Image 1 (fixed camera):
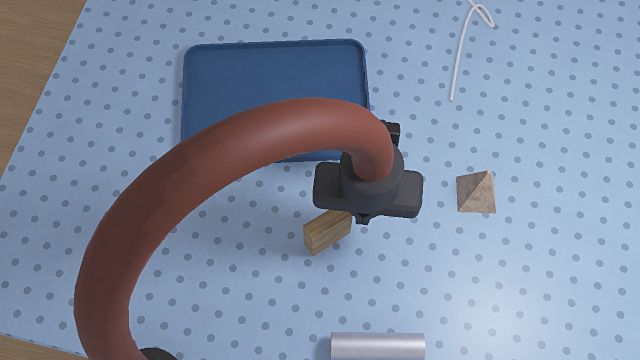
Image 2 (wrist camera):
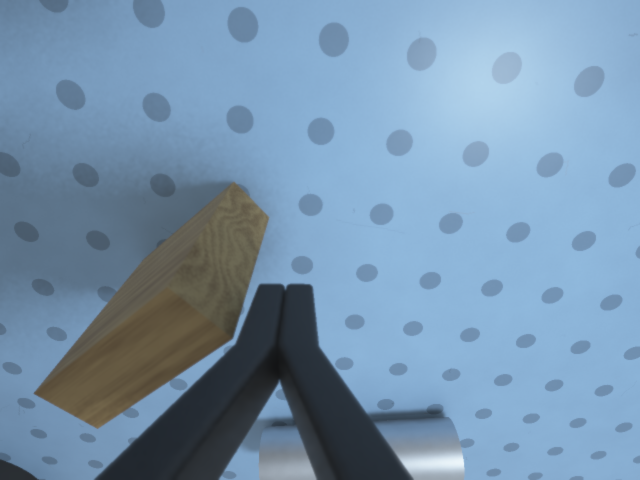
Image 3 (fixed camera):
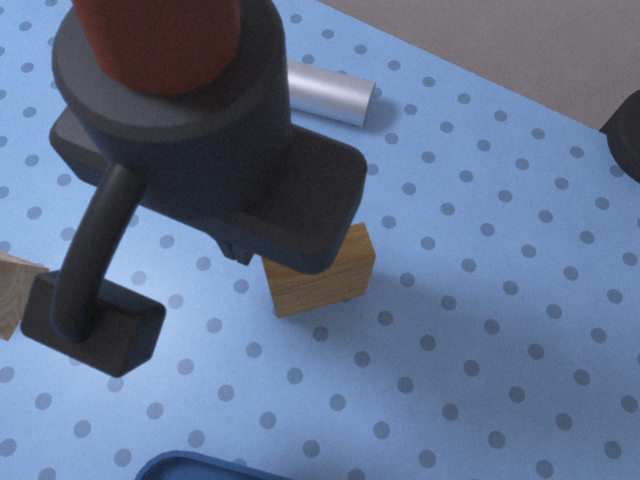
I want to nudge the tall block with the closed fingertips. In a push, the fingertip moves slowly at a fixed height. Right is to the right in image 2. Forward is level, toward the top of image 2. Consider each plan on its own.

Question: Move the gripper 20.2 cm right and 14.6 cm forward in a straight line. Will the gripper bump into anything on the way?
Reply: No.

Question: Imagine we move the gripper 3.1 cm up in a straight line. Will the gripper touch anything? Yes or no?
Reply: No
